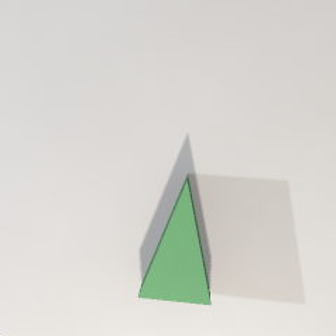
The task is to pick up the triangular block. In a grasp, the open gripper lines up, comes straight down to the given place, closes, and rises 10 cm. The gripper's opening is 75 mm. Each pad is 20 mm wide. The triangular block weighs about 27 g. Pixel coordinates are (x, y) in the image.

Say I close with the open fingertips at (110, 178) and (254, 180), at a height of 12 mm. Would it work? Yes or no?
Yes
